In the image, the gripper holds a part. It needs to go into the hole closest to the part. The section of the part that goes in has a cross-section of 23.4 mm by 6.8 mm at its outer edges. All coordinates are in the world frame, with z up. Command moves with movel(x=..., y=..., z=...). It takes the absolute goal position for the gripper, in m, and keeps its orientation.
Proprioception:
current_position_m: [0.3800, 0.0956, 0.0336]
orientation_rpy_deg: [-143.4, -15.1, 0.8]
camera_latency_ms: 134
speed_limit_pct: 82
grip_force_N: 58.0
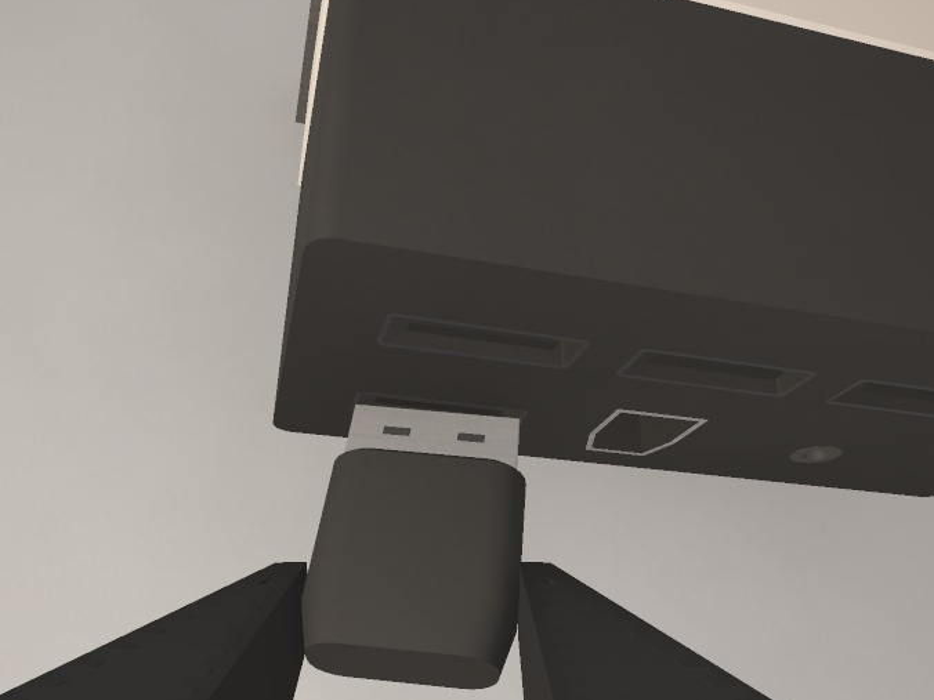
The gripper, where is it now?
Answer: [0.3800, 0.0956, 0.0336]
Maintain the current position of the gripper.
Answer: movel(x=0.3800, y=0.0956, z=0.0336)
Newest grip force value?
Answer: 58.0 N
